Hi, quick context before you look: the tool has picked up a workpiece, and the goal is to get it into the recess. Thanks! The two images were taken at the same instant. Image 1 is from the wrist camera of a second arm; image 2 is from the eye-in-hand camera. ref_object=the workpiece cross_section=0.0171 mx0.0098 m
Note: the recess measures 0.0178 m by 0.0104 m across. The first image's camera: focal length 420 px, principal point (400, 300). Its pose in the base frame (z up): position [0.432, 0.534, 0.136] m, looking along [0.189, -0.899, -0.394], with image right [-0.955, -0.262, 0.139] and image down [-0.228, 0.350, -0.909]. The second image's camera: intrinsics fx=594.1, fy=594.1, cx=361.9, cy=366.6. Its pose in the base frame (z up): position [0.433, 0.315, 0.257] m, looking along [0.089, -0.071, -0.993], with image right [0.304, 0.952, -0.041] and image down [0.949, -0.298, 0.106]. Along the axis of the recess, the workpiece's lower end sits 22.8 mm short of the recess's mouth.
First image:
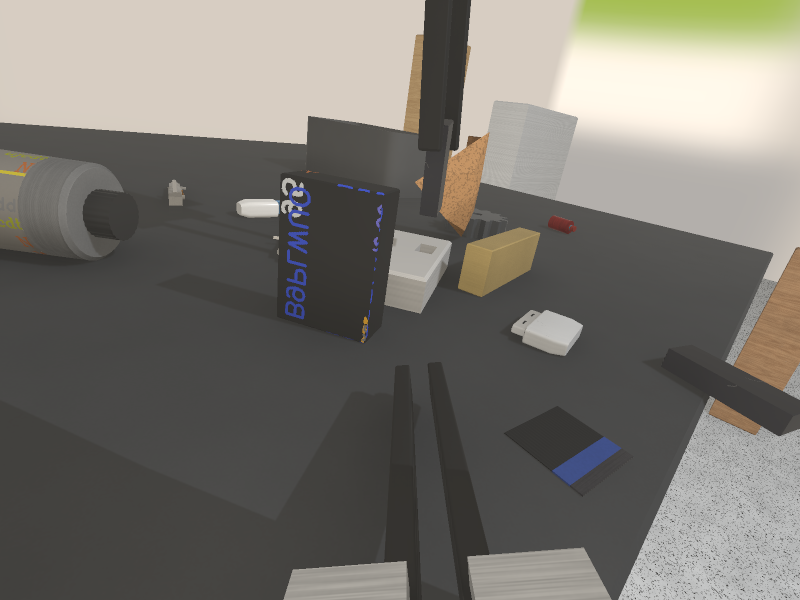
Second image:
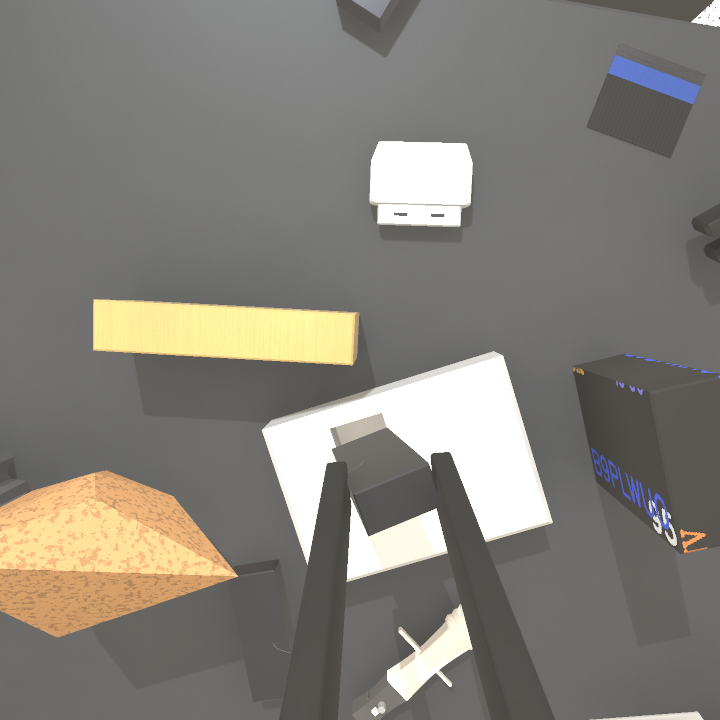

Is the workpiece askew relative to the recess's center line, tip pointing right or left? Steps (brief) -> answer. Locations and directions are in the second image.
Tip at (364, 453)
30 mm back along its center line: (383, 479)
If it were straight, that would be at (360, 485)
The difference has a component of 23.3 px right
At about 4.23 px/mm, that's 23.3 / 4.23 = 5.5 mm
Its rear end leans asin(5.5 / 30) = 11° that way, so its tip points left
So: left
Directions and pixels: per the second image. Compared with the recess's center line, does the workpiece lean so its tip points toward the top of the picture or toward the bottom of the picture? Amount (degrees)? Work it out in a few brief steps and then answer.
Tip at (364, 453)
30 mm back along its center line: (383, 479)
If it were straight, that would be at (360, 485)
The difference has a component of 5.9 px toward the top of the picture
At about 4.12 px/mm, that's 5.9 / 4.12 = 1.4 mm
Its rear end leans asin(1.4 / 30) = 3° that way, so its tip points toward the bottom of the picture
So: 3 degrees down
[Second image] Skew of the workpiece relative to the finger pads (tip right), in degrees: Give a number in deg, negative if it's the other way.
-10
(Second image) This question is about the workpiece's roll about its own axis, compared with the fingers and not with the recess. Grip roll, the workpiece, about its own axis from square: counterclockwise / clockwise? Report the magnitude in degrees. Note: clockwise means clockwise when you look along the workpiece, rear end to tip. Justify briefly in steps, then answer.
Across its tip, its midline runs from (338, 463) to (391, 443)
Square in the fingers, that would run from (336, 457) to (392, 449)
So it's rolled about 15° counterclockwise
So: 15 degrees counterclockwise
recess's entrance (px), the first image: (426, 248)
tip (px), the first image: (430, 211)
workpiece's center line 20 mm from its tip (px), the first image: (435, 176)
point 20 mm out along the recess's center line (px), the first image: (431, 215)
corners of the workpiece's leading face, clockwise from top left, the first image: (425, 204), (440, 207), (435, 217), (420, 214)
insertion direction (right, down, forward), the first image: [-0.14, 0.91, 0.39]
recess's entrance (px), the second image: (360, 435)
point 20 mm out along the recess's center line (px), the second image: (357, 450)
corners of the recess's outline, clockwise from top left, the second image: (329, 428), (382, 412), (391, 442), (339, 458)
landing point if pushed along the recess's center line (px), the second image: (367, 435)
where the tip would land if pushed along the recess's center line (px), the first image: (424, 249)
